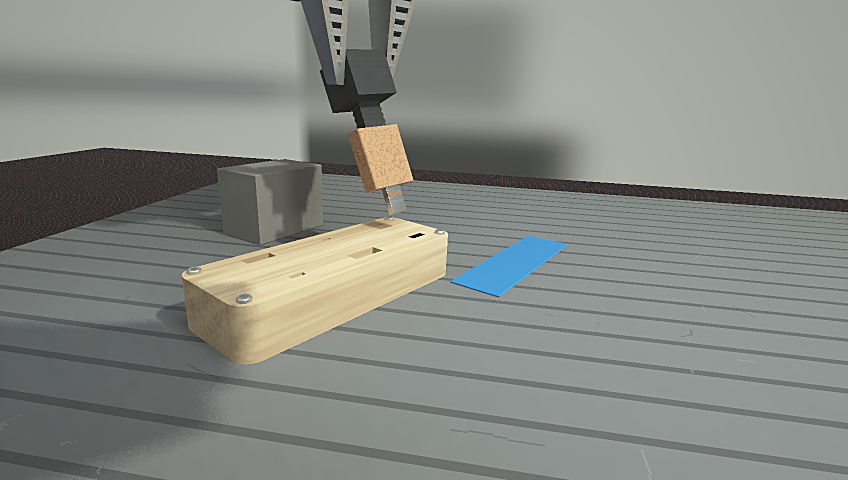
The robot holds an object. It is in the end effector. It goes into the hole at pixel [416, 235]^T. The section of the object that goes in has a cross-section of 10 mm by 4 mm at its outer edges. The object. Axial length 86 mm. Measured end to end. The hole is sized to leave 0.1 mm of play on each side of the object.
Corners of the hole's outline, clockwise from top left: (407, 236), (419, 232), (425, 234), (413, 238)
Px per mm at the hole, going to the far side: 0.6
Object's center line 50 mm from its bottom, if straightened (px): (400, 119)
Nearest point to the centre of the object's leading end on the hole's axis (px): (417, 217)
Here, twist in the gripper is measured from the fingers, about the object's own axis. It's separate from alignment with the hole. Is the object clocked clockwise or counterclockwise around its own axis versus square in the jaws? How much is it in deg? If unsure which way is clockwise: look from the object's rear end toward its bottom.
Clockwise, 1°
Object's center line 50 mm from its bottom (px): (371, 124)
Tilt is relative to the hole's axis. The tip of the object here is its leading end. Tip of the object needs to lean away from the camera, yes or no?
Yes
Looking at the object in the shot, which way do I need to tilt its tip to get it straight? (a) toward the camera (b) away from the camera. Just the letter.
b
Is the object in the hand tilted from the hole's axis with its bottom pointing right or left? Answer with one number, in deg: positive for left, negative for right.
-19
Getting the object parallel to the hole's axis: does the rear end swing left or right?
Right
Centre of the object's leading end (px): (398, 212)
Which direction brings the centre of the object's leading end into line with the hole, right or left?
Right
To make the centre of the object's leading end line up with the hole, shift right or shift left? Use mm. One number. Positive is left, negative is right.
-10.5
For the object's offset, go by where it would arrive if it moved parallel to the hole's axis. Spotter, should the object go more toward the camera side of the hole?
Yes
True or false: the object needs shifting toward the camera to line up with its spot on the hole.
True
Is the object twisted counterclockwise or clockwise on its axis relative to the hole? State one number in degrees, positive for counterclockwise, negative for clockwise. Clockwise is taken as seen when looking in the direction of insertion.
-6
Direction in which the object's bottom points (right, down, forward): [0.29, 0.96, 0.05]
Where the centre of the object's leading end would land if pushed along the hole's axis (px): (397, 230)
